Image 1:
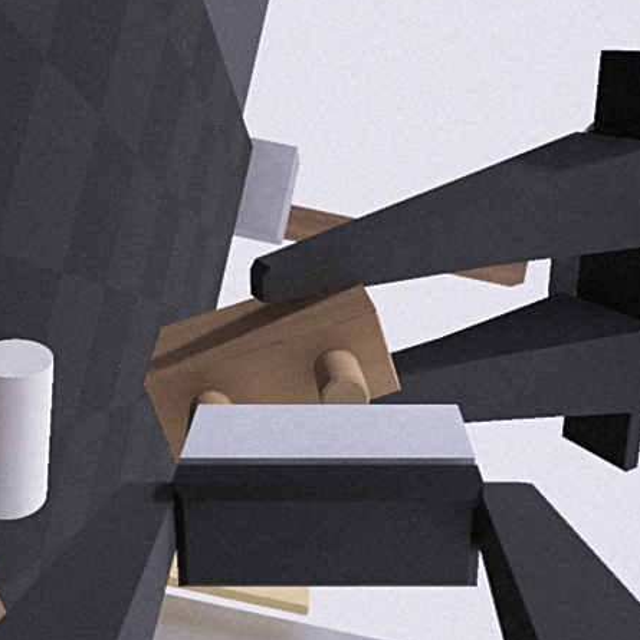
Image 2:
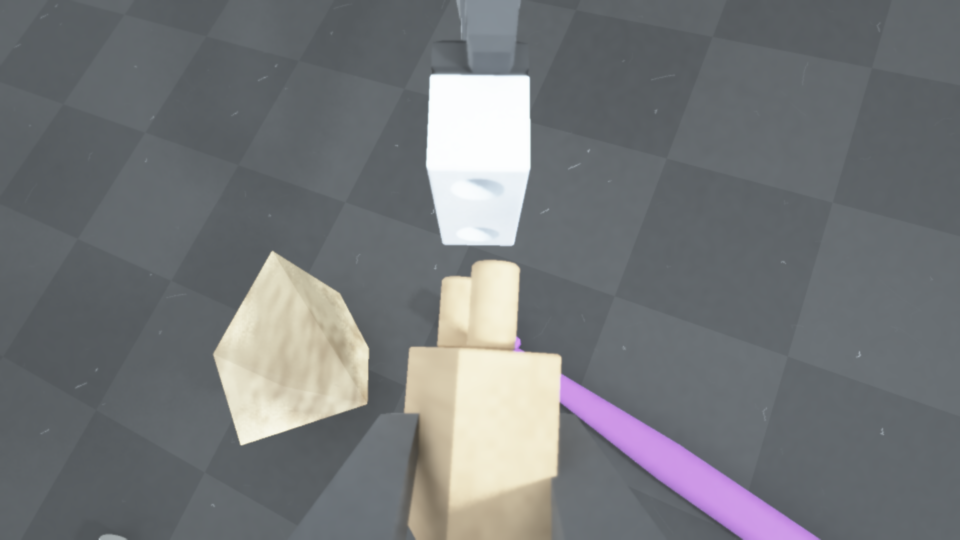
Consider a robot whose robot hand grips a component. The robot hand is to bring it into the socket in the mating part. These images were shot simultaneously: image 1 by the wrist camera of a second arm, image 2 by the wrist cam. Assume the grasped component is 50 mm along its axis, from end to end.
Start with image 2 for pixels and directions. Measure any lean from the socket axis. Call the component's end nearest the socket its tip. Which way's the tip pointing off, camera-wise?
Toward the camera.
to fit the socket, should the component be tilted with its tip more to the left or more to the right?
left
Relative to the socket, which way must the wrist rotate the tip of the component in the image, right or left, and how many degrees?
Left, 3 degrees
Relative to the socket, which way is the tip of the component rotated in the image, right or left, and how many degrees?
Right, 3 degrees
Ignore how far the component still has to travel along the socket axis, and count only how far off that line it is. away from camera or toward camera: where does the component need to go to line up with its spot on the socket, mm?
toward camera, 8 mm
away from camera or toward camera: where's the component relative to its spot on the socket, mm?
away from camera, 8 mm
